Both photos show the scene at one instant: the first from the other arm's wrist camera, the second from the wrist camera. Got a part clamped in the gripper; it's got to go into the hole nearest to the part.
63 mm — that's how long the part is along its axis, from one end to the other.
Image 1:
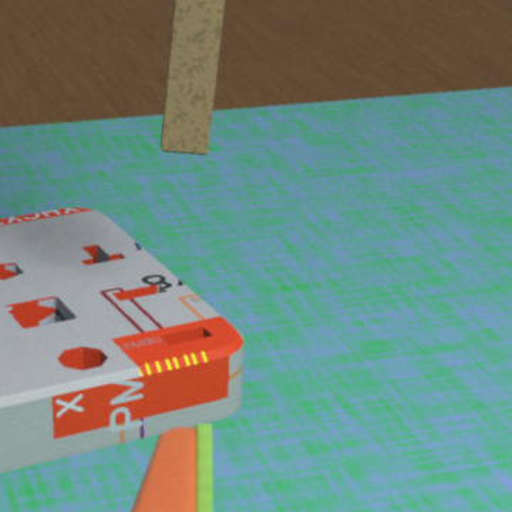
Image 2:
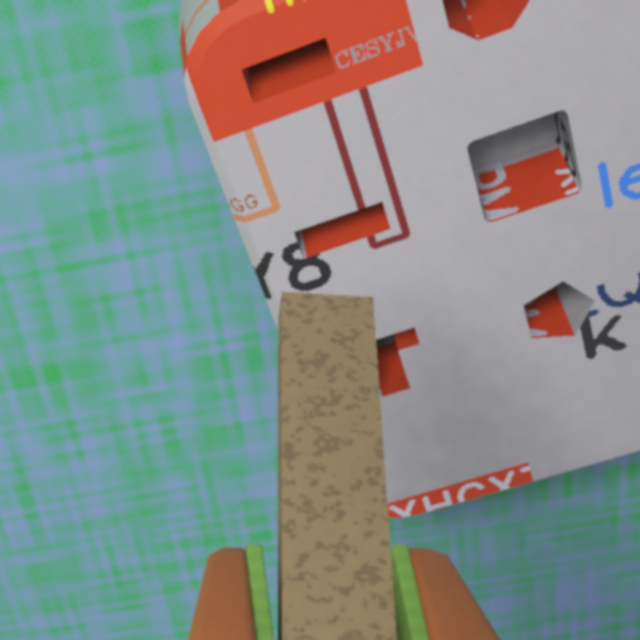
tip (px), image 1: (183, 151)
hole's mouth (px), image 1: (186, 335)
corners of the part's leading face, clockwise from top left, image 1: (162, 147), (203, 151), (204, 155), (163, 151)
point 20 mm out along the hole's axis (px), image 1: (187, 253)
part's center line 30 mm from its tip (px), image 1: (198, 8)
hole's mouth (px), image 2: (288, 70)
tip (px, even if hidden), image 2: (324, 305)
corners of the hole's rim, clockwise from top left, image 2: (241, 69), (325, 37), (336, 72), (253, 103)
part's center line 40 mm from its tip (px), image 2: (333, 574)
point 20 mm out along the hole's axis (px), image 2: (306, 151)
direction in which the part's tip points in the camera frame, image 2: [0.08, -0.73, 0.68]
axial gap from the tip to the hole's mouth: 40.5 mm
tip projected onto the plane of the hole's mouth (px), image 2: (286, 123)
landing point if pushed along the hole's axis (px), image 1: (182, 321)
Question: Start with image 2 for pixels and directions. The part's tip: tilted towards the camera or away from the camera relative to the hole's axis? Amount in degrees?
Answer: towards, 1°
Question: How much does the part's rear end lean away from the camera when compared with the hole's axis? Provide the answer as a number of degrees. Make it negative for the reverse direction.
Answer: +1
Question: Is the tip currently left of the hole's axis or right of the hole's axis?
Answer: left
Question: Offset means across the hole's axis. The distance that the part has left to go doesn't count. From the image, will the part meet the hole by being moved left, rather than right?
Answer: No
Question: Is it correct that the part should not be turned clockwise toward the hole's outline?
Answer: Yes
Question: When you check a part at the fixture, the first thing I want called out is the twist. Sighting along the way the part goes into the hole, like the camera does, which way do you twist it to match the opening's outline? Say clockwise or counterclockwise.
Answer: counterclockwise
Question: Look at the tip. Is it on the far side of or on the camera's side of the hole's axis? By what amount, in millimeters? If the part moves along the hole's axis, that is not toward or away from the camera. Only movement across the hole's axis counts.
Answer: far side, 7.0 mm
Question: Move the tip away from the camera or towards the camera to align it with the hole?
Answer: towards
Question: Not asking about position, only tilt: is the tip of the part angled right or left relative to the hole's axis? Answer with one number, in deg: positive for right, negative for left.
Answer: +6
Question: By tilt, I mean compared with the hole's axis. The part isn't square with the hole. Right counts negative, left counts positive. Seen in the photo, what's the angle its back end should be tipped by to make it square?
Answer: -6°
